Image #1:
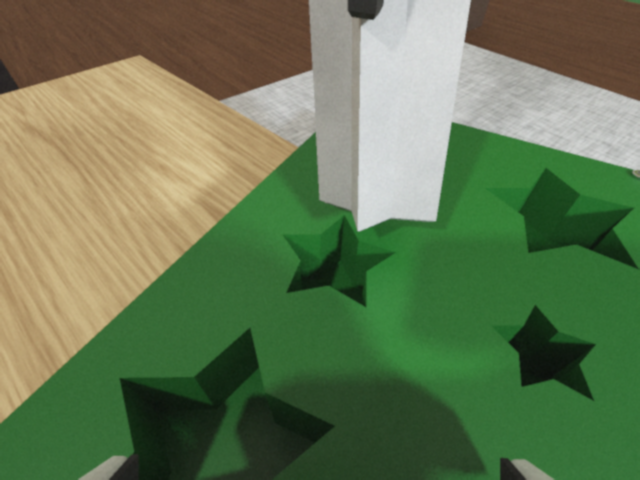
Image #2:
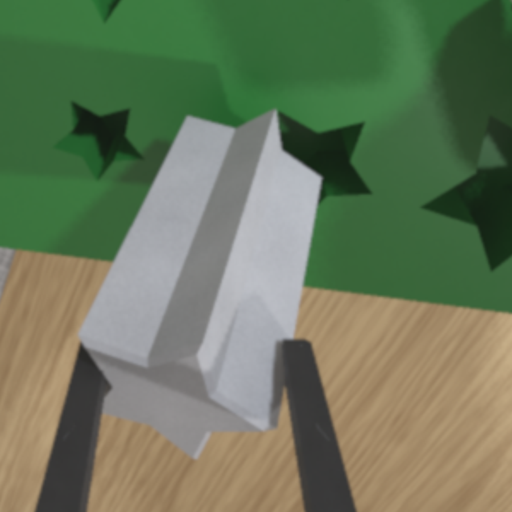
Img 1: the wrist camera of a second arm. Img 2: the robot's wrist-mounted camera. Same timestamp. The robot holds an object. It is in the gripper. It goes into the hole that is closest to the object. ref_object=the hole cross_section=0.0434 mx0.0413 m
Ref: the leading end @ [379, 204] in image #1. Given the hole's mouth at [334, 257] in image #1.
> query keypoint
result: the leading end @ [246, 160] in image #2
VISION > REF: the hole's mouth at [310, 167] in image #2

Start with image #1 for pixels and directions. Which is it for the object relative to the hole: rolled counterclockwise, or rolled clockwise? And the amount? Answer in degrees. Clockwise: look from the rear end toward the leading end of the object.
21.4 degrees counterclockwise
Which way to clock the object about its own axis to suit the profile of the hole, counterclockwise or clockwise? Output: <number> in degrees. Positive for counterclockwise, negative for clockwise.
-21.4
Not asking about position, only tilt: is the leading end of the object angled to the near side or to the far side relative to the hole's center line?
Near side
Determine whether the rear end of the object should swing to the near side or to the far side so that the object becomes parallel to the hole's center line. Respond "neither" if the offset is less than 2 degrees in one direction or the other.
Near side
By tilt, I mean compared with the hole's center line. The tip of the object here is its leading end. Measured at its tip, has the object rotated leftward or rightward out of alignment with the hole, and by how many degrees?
Rightward, 5.7°
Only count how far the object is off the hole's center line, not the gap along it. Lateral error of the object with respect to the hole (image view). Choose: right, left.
Right
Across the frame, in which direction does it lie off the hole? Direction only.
right
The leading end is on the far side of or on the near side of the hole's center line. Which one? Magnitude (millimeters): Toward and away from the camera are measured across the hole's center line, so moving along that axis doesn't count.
18 mm to the far side
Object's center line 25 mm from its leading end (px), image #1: [383, 136]
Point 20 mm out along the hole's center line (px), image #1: [337, 218]
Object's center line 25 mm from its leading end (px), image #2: [226, 218]
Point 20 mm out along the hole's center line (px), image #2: [317, 203]
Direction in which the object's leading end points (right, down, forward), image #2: [0.27, -0.55, 0.79]
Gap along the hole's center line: 12 mm
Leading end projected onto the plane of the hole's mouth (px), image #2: [246, 140]
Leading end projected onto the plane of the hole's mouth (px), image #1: [375, 227]
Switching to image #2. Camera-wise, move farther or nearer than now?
Farther
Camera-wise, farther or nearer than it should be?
Nearer
